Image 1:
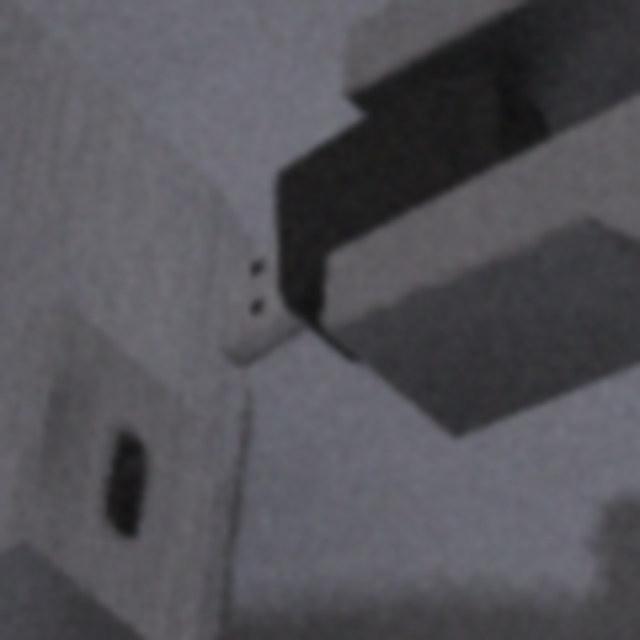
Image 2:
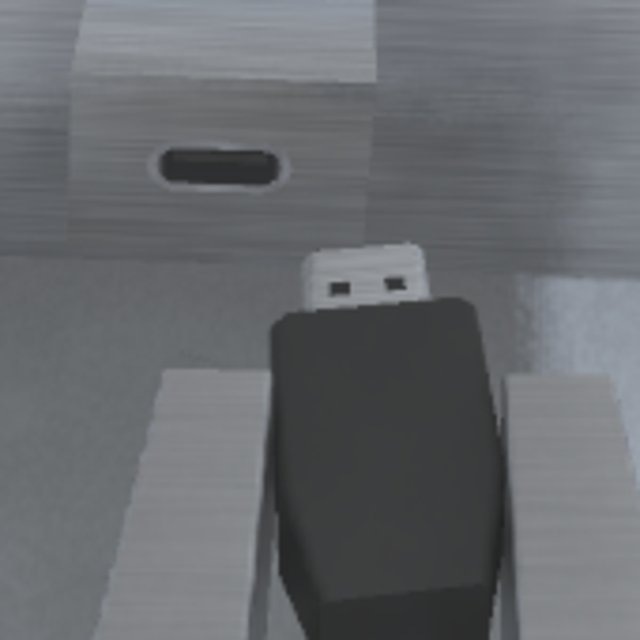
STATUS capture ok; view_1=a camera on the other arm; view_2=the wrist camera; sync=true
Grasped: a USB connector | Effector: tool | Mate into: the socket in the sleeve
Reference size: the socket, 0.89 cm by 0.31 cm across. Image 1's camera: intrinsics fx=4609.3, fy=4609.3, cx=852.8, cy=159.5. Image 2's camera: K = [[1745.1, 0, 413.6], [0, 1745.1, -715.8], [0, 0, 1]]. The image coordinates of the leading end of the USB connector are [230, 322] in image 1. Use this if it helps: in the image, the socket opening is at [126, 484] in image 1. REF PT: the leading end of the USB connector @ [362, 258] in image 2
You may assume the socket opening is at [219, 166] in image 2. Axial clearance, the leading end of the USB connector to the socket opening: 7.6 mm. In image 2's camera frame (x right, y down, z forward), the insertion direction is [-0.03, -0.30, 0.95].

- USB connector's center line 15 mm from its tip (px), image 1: [411, 210]
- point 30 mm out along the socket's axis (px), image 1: [494, 287]
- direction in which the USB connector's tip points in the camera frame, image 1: [-0.81, 0.49, 0.31]
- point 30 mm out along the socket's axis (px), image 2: [176, 592]
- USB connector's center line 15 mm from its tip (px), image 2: [386, 469]
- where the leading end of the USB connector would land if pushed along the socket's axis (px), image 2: [362, 170]
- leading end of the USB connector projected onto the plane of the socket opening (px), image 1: [142, 370]

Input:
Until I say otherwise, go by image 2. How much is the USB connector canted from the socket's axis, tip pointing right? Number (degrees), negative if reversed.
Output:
-5

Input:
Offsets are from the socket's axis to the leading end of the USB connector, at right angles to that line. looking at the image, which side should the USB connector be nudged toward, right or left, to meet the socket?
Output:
left

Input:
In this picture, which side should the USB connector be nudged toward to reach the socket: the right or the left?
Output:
It should be nudged toward the left.

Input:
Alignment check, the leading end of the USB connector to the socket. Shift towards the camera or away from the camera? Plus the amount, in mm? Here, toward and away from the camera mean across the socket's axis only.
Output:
0.0 mm
